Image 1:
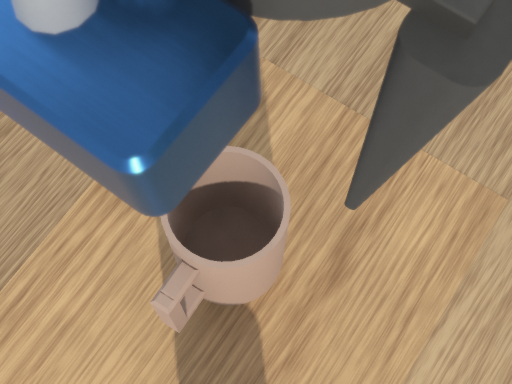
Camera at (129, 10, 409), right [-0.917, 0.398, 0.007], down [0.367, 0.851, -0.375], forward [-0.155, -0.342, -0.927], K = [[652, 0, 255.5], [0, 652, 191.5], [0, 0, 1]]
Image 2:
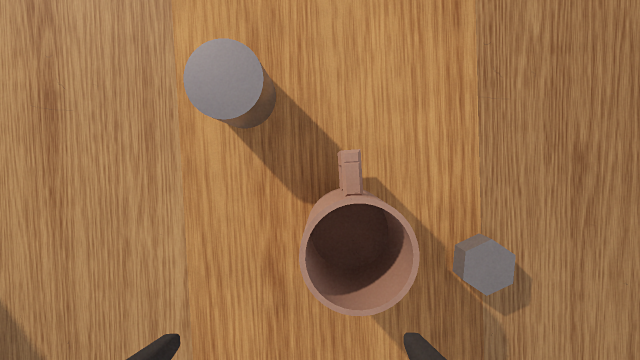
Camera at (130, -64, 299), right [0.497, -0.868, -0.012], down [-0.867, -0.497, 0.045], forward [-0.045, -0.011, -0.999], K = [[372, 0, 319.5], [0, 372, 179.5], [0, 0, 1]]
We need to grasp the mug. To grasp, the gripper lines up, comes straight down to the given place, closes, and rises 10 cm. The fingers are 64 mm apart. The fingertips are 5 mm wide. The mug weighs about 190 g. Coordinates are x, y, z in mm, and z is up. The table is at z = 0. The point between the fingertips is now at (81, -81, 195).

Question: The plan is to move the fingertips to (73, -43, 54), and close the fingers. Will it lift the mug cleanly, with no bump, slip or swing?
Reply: No.

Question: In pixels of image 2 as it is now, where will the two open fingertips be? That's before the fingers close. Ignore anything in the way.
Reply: (206, 221) and (303, 220)
